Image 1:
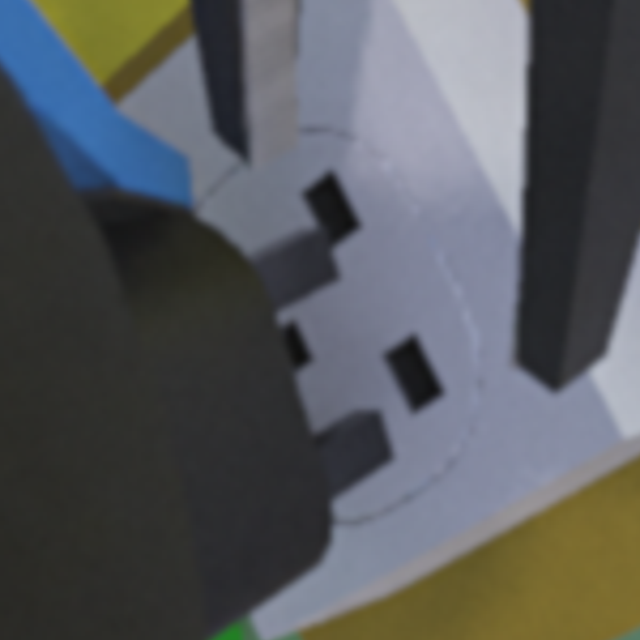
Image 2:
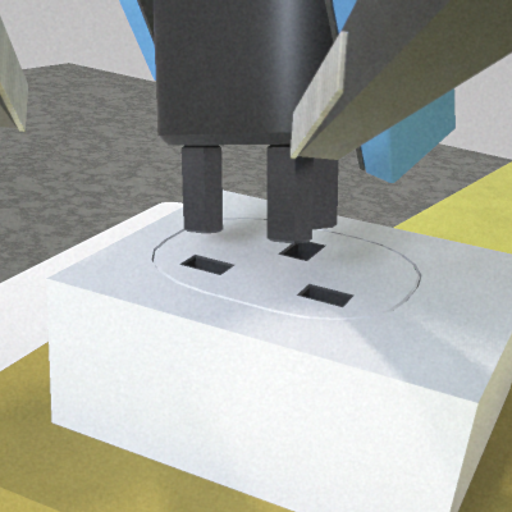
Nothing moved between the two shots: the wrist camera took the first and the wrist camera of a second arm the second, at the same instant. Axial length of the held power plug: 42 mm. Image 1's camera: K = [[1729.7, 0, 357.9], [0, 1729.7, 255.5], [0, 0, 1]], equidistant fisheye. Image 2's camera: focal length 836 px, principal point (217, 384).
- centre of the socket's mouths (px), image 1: (318, 329)
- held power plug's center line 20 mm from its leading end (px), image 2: (284, 112)
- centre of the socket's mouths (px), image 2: (286, 262)
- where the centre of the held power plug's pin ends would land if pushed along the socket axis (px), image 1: (319, 342)
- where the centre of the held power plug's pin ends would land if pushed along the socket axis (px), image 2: (281, 259)
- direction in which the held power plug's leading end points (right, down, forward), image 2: [0.02, 0.96, 0.28]

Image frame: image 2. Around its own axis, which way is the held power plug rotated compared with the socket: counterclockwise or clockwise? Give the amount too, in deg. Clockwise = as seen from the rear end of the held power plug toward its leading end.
23.5° clockwise

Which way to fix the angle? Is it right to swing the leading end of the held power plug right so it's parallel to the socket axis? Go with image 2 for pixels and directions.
no
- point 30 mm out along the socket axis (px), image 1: (143, 361)
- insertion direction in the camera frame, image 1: [0.60, -0.08, 0.79]

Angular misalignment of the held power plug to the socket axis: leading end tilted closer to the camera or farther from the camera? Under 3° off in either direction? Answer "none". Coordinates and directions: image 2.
closer

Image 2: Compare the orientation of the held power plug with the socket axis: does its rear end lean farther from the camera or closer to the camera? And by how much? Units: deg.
13.3° farther
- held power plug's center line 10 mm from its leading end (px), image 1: (235, 379)
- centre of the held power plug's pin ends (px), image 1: (292, 347)
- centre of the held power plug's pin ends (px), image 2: (284, 231)

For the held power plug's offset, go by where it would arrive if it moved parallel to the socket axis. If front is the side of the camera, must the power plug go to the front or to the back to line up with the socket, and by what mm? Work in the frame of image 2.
To the front, 1.2 mm.

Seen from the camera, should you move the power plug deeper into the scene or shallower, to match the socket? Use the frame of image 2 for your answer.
Shallower
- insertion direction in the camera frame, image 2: [-0.07, 0.86, 0.50]
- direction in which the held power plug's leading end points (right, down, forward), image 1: [0.62, -0.32, 0.71]

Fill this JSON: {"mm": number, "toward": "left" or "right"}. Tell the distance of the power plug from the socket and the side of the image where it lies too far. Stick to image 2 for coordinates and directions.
{"mm": 1.0, "toward": "left"}
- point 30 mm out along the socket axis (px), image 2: (307, 87)
